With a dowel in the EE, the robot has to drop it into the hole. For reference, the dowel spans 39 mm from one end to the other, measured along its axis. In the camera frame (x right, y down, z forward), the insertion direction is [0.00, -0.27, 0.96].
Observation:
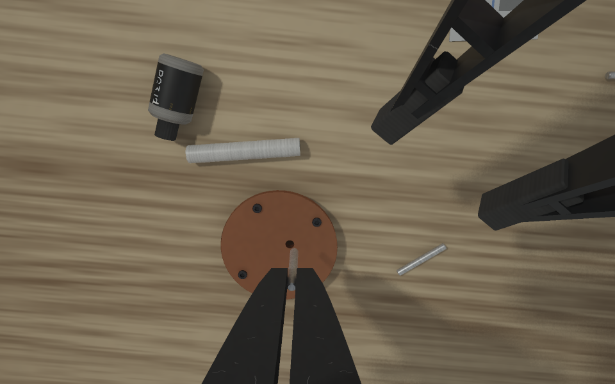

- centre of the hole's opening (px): (289, 244)
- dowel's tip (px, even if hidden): (294, 251)
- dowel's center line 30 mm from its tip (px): (292, 278)
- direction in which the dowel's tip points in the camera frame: [0.00, -0.32, 0.95]
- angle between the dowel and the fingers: 4°
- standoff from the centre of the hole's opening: 29.6 mm
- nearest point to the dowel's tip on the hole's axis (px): (287, 264)
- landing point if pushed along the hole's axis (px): (295, 232)
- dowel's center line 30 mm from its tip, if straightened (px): (292, 275)

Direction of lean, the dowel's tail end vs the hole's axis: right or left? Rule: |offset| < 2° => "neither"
neither

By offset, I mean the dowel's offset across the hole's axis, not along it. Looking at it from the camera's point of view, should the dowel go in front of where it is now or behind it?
behind

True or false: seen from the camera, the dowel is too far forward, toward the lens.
True

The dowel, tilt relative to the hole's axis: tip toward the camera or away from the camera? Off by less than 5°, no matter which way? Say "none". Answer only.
none

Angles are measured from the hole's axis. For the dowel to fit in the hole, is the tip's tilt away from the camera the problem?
No
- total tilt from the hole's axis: 3°
